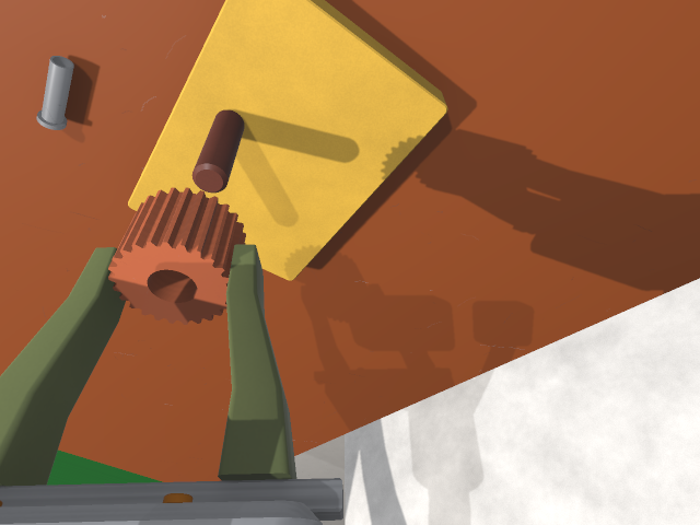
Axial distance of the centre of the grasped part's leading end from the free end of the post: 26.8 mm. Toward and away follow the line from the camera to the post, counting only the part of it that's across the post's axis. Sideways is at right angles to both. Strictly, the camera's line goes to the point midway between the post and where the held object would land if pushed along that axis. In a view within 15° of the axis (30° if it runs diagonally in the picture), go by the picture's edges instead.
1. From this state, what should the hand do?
It's lined up and straight, so push it straight on.
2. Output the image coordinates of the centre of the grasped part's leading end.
[192, 231]
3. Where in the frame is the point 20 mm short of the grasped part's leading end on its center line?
[175, 278]
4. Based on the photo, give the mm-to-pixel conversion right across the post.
3.0
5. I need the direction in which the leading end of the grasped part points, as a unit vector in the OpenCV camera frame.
[-0.02, -0.70, 0.72]
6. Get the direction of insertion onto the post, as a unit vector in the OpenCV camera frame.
[-0.02, -0.70, 0.72]
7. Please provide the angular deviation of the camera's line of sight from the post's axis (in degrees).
37°
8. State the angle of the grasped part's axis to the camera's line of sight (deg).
43°
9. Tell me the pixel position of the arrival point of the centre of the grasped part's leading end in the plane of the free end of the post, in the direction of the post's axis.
[209, 182]
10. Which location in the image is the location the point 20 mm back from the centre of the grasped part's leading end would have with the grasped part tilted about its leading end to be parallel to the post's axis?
[175, 278]
